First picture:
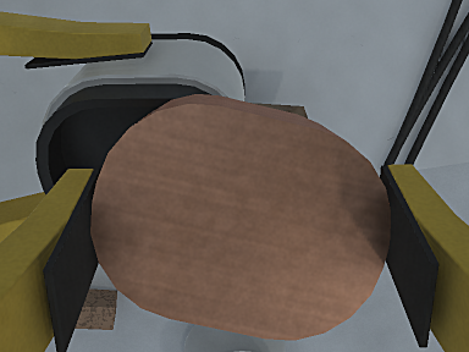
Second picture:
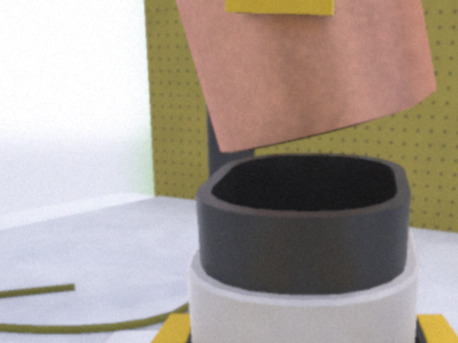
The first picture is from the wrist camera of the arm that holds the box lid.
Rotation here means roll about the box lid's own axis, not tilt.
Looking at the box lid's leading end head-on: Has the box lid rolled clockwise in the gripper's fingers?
No

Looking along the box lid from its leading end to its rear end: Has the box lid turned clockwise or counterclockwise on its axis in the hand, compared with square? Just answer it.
Counterclockwise

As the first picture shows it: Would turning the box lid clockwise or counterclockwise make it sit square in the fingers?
Counterclockwise

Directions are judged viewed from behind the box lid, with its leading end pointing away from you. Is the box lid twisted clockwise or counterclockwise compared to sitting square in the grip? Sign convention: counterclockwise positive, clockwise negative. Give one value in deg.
-14
